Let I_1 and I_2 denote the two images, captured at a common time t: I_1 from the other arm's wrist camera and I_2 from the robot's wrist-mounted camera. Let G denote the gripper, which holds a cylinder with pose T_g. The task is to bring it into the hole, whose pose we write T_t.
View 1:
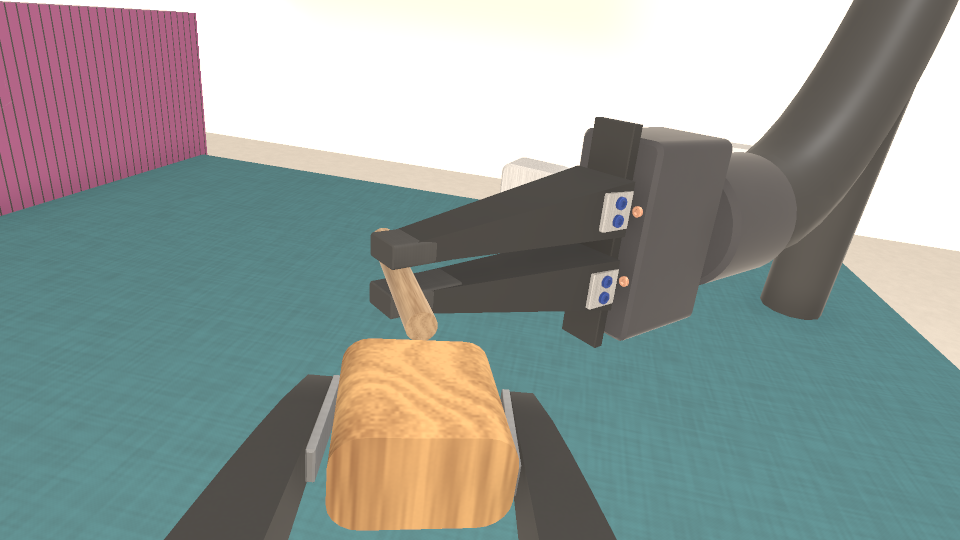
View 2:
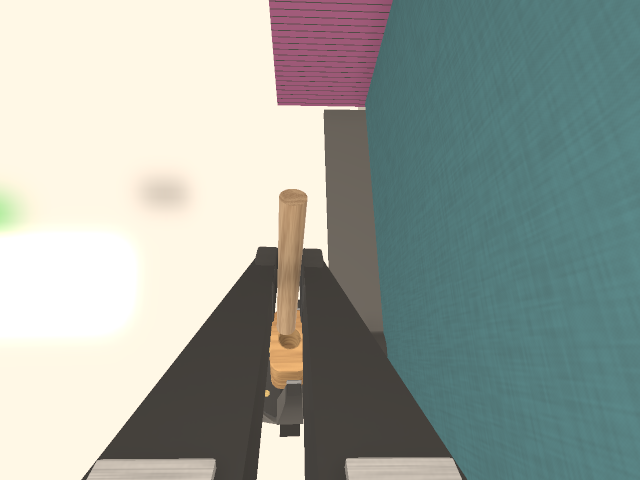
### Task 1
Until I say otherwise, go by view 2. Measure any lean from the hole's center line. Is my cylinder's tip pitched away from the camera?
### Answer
No.
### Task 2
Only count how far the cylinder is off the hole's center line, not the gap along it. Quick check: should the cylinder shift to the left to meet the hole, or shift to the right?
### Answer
It should shift to the right.
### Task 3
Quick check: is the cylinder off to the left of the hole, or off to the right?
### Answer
It's off to the left.
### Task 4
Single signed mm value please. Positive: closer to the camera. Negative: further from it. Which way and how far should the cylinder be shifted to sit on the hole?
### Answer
-3
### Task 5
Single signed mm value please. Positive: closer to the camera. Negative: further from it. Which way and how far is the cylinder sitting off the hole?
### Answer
3
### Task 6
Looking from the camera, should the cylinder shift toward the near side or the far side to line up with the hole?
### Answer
Far side
